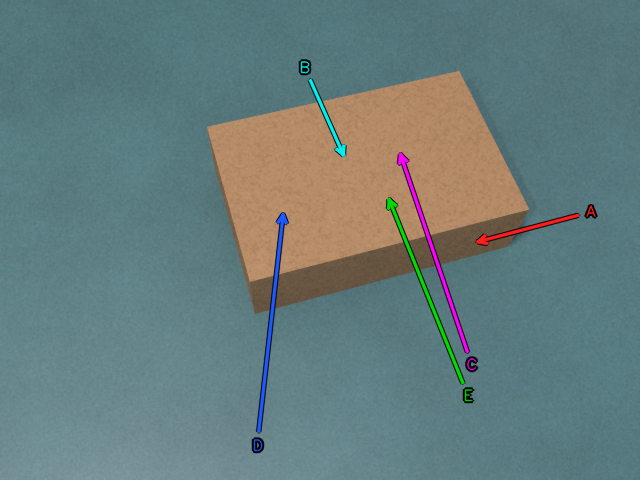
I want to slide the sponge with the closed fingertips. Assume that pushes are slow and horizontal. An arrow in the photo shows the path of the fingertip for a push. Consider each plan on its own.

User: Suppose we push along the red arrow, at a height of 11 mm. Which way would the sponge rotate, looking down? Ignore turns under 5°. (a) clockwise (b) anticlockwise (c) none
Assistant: a

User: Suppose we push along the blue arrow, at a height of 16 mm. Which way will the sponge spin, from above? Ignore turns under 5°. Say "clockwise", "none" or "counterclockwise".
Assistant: clockwise

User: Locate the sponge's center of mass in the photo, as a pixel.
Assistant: [360, 188]
